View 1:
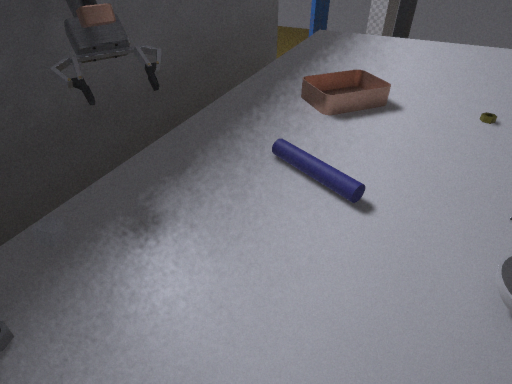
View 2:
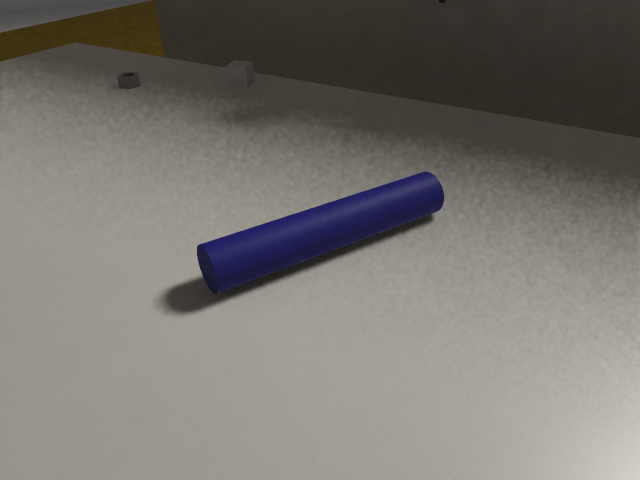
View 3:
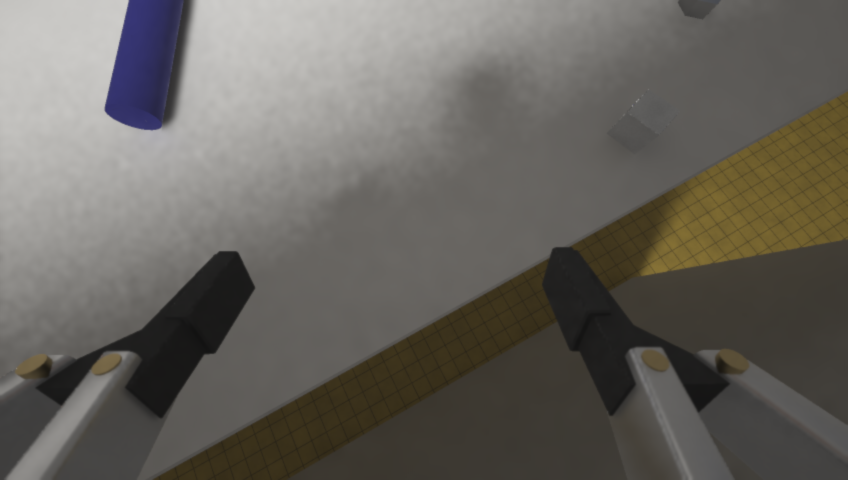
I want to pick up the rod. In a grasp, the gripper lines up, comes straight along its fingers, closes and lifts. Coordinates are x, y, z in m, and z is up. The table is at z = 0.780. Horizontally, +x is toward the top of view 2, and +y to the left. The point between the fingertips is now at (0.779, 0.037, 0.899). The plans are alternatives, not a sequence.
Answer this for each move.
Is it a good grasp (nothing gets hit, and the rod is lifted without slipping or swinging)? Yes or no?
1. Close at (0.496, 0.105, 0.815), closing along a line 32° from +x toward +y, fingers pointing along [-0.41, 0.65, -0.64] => No
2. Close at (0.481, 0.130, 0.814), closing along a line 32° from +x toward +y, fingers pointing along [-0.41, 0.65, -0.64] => No
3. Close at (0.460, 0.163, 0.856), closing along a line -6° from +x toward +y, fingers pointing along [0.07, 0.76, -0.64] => No
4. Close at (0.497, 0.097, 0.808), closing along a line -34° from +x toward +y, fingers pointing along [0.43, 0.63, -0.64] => No
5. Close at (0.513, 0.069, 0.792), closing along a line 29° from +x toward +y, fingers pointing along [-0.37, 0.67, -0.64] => Yes
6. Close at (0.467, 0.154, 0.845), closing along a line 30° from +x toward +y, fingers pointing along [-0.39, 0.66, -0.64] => No
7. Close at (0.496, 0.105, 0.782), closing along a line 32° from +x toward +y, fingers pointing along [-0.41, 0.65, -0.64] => No
